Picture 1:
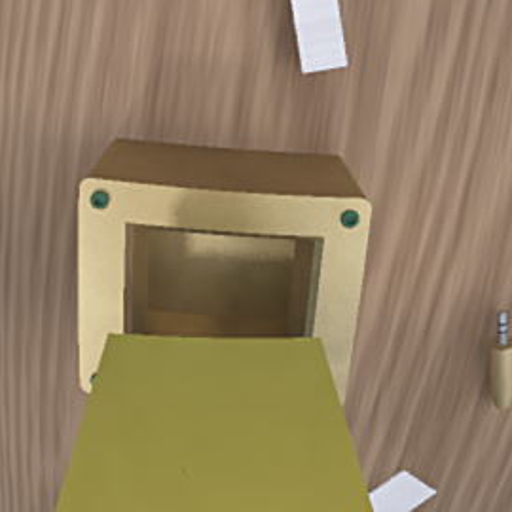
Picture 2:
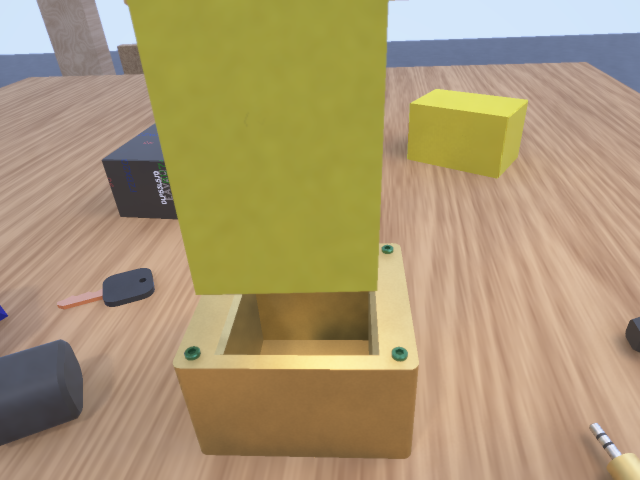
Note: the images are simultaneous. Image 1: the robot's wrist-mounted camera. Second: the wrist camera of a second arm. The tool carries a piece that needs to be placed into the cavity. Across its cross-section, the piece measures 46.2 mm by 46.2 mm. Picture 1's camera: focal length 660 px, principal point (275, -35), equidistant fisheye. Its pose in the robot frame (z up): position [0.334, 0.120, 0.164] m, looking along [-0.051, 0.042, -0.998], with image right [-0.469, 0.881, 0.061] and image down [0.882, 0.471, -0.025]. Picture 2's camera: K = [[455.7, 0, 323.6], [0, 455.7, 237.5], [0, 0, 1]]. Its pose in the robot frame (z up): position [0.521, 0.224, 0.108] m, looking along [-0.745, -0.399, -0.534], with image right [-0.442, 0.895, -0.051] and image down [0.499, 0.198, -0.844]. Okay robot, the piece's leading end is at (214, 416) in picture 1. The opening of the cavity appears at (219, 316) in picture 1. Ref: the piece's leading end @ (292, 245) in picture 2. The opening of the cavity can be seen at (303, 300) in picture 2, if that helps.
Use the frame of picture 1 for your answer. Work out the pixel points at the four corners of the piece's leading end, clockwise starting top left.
(112, 334), (316, 338), (305, 480), (123, 477)
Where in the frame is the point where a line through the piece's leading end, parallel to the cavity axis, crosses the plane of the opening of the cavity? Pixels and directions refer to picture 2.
(300, 322)
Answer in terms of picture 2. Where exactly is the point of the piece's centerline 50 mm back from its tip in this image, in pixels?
(277, 70)
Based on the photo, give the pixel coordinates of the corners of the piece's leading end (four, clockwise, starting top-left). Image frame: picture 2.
(230, 210), (362, 207), (373, 291), (200, 295)
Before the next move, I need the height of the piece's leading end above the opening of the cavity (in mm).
30.8 mm
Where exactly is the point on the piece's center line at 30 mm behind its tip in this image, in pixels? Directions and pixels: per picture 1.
(215, 502)
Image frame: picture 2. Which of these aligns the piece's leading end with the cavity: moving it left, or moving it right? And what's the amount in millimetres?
Right, 1.8 mm
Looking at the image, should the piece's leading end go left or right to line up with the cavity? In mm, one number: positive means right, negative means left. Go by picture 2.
1.8
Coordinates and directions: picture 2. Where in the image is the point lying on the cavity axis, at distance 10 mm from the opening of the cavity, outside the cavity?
(301, 278)
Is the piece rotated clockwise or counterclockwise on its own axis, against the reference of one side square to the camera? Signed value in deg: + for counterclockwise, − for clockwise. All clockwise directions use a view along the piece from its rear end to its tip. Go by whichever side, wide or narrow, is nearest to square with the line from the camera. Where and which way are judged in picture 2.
-6
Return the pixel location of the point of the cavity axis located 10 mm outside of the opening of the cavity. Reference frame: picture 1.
(218, 335)
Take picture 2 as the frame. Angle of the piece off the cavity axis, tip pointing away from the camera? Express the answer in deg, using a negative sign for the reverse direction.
0
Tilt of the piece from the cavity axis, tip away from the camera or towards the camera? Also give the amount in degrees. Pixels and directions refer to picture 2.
0 deg
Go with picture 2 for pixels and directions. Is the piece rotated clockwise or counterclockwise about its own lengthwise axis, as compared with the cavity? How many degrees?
Counterclockwise, 3 deg
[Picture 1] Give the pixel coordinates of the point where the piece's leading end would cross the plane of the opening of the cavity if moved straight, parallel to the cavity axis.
(216, 350)
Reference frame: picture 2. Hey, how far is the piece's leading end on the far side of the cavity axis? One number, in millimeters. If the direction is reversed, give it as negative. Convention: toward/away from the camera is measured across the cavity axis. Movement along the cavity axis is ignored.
-10.9
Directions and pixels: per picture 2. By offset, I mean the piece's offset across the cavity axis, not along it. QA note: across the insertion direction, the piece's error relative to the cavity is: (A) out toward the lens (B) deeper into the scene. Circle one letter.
A
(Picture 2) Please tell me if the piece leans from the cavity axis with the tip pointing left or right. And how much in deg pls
Left, 1 deg
